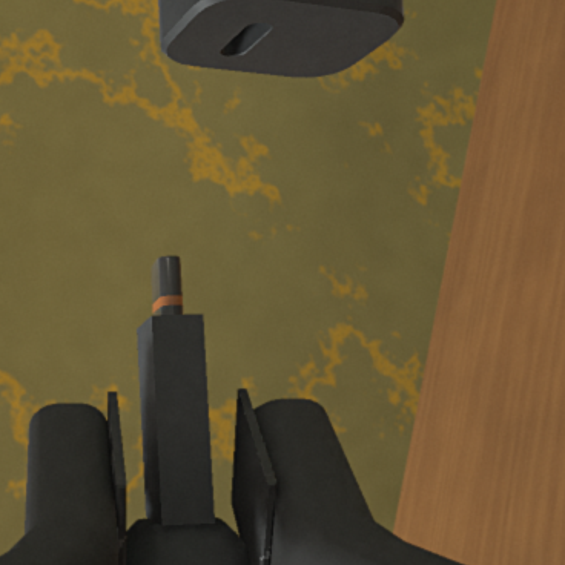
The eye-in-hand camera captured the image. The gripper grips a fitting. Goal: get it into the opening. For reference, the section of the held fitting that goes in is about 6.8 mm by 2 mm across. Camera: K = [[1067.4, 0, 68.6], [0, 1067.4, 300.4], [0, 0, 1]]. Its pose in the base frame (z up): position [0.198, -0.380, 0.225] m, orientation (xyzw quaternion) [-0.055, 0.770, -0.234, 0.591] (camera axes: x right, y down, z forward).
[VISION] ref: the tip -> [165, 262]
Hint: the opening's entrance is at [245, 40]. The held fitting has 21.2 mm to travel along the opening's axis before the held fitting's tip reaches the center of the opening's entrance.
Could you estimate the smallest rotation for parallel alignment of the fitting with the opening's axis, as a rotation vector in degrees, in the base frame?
[2, 1, 3]
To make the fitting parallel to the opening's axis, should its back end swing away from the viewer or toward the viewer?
Toward
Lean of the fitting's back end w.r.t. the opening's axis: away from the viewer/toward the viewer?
Away
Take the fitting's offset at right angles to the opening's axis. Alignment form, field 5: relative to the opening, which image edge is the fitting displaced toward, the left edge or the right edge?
Left edge
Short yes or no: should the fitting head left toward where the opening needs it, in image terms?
No
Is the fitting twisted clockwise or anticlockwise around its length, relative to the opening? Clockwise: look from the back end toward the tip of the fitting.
Anticlockwise
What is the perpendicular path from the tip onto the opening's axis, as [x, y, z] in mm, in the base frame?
[-2.3, -3.3, -7.5]
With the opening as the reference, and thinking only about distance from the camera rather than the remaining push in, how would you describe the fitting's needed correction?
Further from the camera
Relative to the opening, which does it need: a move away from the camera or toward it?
away
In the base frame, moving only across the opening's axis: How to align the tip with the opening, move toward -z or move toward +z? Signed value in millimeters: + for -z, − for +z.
7.5
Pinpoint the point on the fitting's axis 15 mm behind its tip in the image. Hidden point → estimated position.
[173, 430]
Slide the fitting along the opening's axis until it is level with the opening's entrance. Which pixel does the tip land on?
[155, 41]
